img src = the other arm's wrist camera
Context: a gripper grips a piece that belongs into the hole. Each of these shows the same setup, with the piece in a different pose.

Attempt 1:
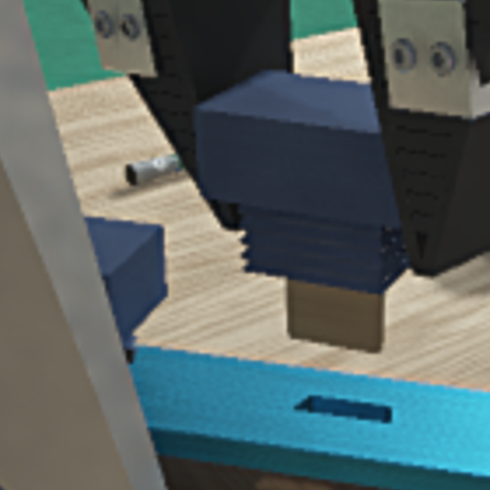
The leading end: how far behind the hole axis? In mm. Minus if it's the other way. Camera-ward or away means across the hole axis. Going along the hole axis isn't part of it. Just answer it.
-5
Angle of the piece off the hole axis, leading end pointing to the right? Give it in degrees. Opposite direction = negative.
1
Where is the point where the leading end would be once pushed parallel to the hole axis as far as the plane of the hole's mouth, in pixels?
(338, 420)

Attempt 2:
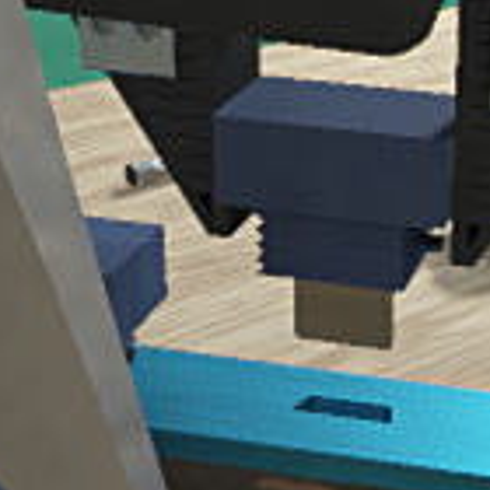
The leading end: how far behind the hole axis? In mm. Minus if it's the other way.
0
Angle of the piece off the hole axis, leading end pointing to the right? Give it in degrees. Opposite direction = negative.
0
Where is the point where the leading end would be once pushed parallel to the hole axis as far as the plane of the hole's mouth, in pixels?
(345, 408)
